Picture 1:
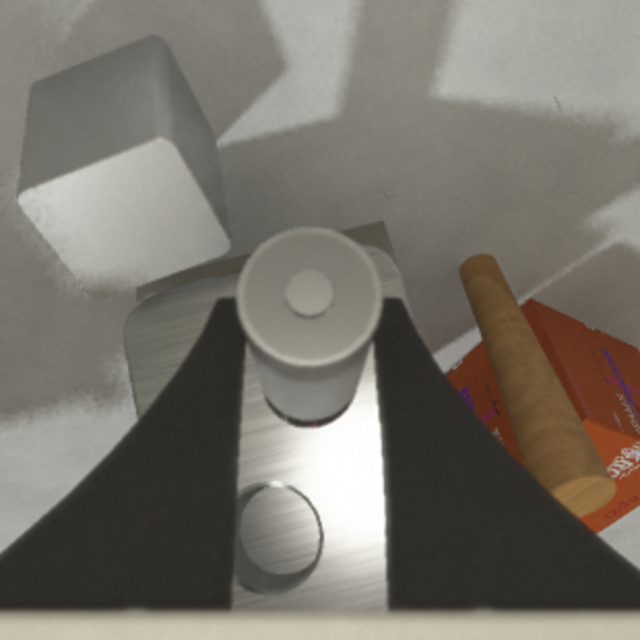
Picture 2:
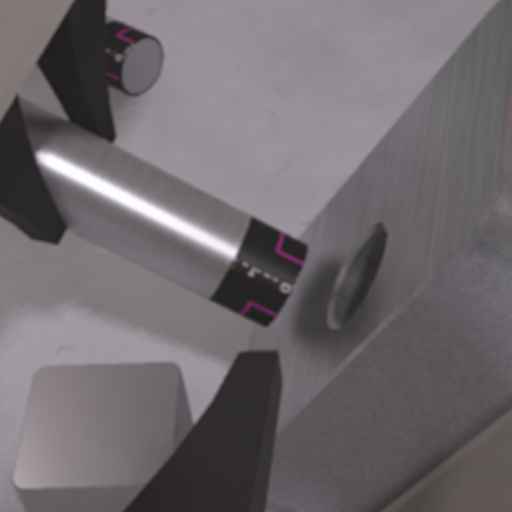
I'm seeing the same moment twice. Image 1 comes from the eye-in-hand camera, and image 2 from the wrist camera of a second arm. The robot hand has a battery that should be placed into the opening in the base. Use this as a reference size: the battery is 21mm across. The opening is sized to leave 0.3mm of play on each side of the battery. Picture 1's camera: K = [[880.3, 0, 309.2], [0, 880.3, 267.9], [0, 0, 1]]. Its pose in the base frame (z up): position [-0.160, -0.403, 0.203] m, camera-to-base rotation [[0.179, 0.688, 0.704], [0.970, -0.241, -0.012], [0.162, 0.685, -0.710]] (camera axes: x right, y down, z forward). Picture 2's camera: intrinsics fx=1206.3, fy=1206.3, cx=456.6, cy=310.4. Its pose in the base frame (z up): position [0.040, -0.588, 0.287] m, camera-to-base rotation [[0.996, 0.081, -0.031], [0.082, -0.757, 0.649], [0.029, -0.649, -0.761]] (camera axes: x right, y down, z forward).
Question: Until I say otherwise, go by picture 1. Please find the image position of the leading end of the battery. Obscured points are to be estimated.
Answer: (309, 380)

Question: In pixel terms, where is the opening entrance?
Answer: (269, 537)

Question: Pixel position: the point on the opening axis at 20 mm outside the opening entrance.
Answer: (257, 544)

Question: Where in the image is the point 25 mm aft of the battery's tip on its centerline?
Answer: (309, 357)

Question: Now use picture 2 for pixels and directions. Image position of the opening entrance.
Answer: (356, 275)

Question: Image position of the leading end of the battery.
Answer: (287, 286)

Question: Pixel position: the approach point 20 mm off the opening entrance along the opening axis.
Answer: (267, 232)

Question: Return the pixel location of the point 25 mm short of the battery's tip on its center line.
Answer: (185, 235)

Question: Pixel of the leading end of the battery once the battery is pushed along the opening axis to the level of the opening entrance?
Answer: (300, 292)

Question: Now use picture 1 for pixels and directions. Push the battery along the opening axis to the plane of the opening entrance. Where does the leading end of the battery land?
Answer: (310, 382)

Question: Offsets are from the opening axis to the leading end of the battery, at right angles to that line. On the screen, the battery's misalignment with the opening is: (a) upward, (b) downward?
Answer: (a) upward

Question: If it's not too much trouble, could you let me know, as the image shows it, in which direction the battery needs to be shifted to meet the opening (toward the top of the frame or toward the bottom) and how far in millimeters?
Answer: Toward the bottom of the frame, 33 mm

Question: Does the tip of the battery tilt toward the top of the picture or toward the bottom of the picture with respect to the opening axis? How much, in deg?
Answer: Down, 4 degrees
